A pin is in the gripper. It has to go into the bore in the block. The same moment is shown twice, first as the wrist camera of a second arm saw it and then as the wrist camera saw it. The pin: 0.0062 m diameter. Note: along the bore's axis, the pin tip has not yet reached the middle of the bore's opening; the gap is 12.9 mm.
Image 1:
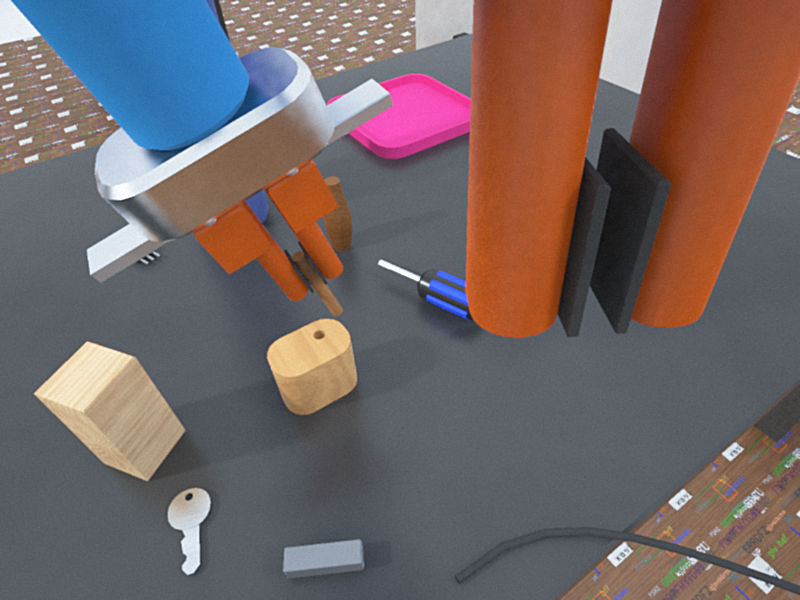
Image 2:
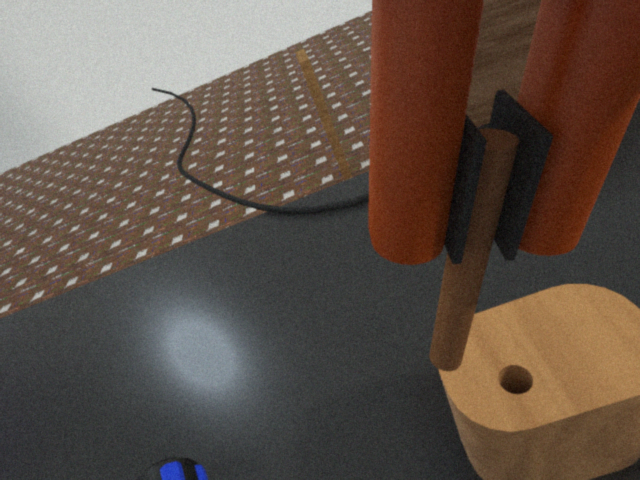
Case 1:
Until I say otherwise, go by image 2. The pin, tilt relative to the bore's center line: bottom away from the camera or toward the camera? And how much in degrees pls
Toward, 3.0 degrees
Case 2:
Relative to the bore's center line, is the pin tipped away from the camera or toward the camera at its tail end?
Away
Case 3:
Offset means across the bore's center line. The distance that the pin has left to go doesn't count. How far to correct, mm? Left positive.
-12 mm
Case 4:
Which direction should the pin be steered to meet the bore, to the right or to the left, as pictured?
It should be steered to the right.
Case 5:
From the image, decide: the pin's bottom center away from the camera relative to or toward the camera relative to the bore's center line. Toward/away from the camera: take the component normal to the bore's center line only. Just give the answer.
Toward
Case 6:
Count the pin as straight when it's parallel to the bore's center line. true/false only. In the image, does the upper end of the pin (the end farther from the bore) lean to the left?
false
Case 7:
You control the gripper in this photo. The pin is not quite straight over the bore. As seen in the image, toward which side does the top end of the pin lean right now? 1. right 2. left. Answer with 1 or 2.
1
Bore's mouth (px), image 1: (319, 334)
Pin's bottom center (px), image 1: (337, 310)
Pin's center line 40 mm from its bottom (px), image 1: (304, 264)
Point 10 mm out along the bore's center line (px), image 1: (316, 322)
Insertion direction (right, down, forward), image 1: [0.04, 0.69, 0.73]
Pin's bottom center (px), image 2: (445, 357)
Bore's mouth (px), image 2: (515, 379)
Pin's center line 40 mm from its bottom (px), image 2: (483, 182)
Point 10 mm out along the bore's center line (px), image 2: (512, 352)
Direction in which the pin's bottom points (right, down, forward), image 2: [0.06, 0.77, 0.63]
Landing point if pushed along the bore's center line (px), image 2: (455, 390)
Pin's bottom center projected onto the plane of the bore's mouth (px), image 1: (340, 326)
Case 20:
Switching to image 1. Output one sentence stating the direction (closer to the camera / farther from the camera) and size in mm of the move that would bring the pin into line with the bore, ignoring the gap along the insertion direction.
Move it 2 mm closer to the camera.
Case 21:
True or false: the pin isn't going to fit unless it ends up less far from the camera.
True
